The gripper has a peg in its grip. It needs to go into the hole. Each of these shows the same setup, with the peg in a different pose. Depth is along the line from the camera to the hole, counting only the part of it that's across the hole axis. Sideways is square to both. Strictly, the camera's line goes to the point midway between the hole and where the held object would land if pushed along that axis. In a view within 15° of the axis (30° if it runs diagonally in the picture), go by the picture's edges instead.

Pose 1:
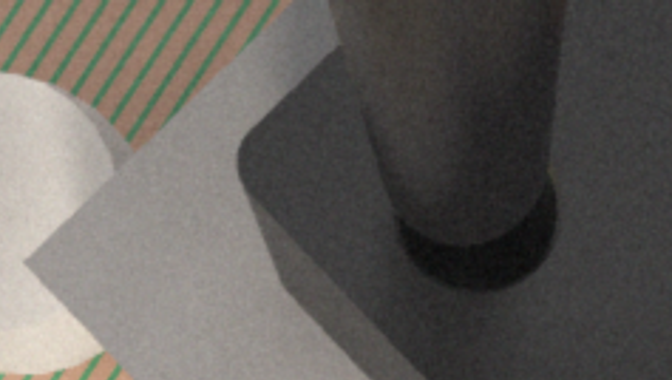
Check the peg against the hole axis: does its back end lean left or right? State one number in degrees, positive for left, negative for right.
3
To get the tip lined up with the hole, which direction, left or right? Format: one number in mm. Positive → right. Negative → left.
3.4
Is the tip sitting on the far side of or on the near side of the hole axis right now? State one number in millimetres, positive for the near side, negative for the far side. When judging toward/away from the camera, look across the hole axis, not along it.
-1.5
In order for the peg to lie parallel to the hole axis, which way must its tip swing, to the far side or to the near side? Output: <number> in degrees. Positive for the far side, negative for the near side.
-4
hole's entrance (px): (478, 207)
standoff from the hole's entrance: 18.2 mm

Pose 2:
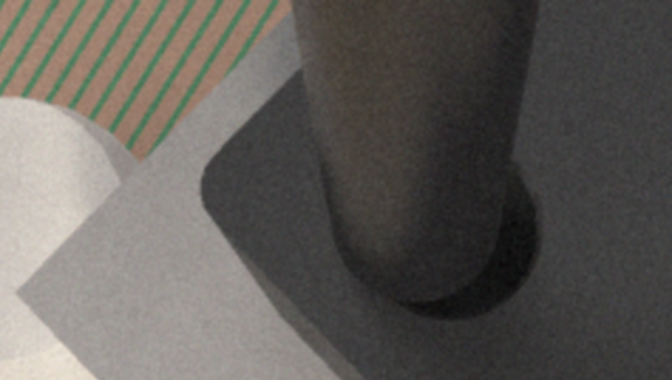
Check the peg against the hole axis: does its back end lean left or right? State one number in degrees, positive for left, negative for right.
-6
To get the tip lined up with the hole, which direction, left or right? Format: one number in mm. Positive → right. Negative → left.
6.5
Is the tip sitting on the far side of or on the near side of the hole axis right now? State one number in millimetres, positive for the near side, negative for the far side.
-1.7
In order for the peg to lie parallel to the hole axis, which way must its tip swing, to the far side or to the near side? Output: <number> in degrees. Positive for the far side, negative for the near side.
0
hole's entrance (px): (452, 229)
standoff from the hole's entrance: 3.9 mm

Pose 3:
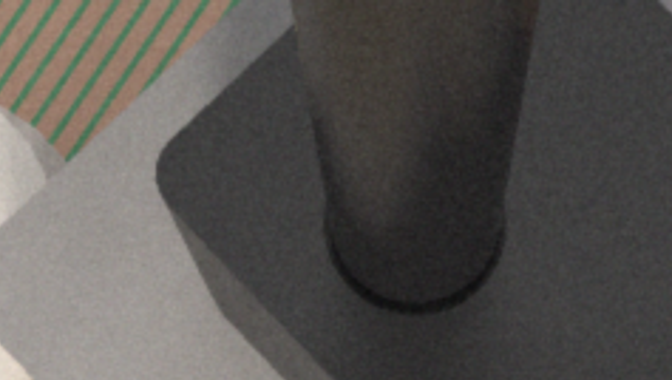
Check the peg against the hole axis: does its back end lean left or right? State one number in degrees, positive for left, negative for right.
0
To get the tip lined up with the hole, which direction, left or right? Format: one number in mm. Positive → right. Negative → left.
0.0
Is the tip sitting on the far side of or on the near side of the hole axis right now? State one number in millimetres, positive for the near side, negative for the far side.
0.0
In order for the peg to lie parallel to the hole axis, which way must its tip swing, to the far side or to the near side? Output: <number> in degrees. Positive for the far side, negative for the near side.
0
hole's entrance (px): (415, 224)
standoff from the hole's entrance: 1.3 mm

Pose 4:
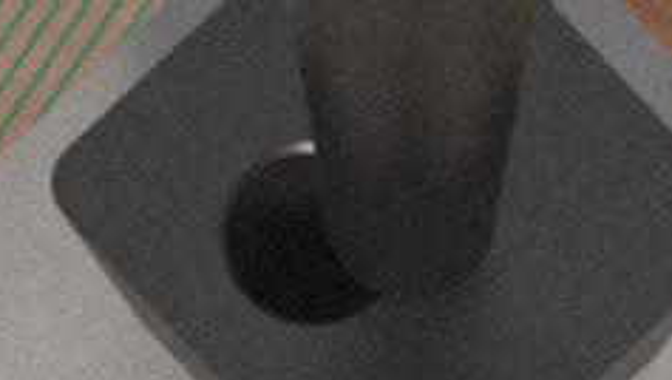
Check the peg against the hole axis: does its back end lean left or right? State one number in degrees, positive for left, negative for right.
0
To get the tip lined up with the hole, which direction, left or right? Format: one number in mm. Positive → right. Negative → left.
-18.7
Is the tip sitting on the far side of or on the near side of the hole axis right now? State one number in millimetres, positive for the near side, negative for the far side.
-1.0
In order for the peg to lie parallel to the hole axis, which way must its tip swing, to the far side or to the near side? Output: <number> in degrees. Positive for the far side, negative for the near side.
0
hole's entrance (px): (312, 234)
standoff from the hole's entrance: 0.2 mm

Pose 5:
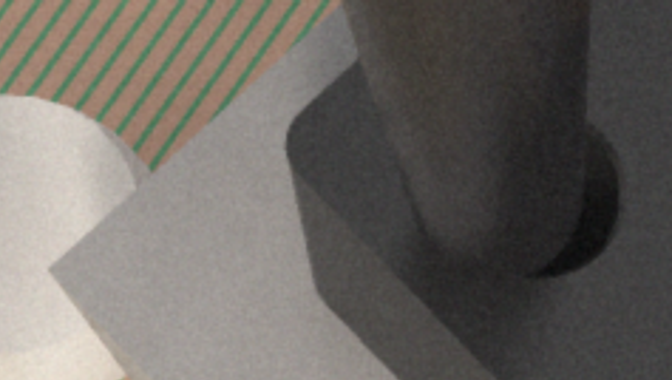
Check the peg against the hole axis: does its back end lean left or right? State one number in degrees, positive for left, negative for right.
6
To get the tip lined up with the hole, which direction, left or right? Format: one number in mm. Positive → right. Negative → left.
7.3
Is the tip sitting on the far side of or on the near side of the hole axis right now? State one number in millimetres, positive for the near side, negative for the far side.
6.9
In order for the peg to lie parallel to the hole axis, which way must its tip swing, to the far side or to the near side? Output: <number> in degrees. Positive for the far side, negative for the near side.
-6
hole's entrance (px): (537, 191)
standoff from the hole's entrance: 7.9 mm

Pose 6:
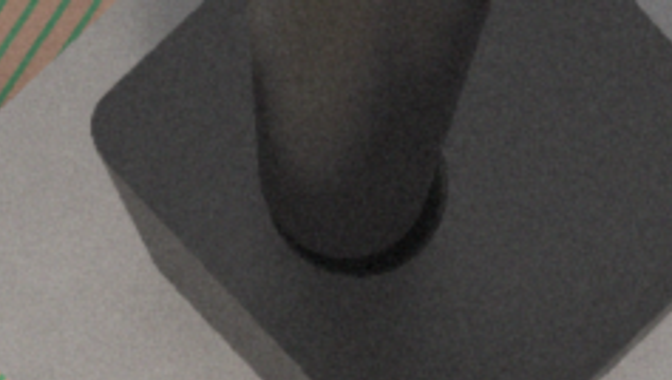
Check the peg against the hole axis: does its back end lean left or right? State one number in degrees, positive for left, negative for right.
-3
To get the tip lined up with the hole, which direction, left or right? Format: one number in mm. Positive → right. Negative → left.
2.3
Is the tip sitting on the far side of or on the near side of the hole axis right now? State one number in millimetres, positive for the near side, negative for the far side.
-1.3
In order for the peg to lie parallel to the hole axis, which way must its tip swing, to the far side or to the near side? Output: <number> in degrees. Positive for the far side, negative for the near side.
-2
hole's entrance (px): (356, 184)
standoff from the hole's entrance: 1.0 mm

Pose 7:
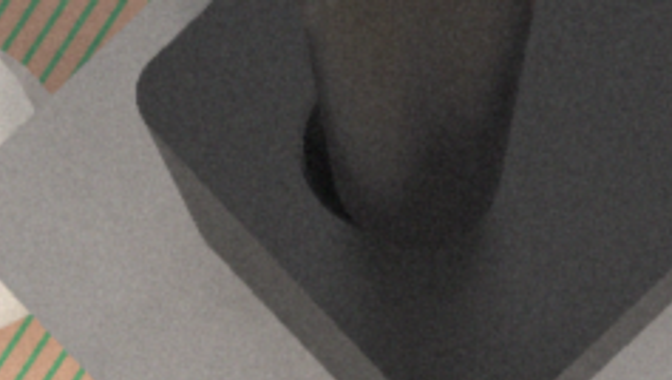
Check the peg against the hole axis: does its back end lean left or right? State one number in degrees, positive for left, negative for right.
0
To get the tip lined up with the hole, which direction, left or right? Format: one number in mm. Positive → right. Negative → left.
-6.1
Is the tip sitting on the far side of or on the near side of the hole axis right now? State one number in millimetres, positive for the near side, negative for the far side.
9.4
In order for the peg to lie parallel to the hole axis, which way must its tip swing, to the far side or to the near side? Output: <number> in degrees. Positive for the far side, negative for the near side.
-4
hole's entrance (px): (385, 143)
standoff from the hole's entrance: 11.4 mm

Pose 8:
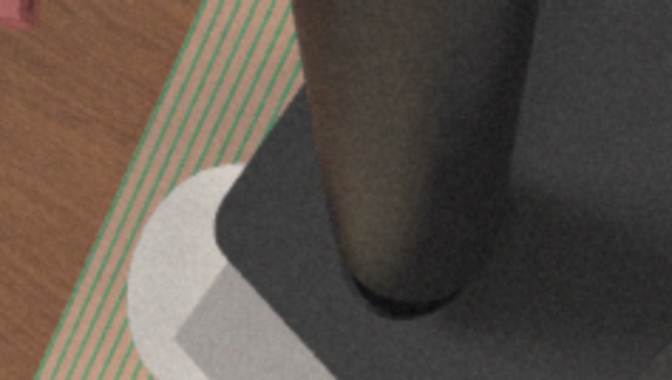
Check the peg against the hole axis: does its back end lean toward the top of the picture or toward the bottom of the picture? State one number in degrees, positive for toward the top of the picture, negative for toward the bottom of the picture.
18
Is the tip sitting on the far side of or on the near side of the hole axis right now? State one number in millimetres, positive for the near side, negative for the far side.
5.9
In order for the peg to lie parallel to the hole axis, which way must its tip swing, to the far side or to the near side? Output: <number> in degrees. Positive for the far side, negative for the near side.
-23
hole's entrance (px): (412, 231)
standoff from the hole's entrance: 9.5 mm
